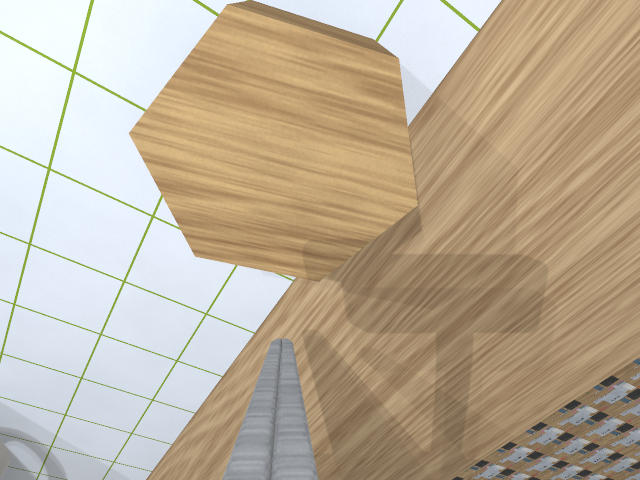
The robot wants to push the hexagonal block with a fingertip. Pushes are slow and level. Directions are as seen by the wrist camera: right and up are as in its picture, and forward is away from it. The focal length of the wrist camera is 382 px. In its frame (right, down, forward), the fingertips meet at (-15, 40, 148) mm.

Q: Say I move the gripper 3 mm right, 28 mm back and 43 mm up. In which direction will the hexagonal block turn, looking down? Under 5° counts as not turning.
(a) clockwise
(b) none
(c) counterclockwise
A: b
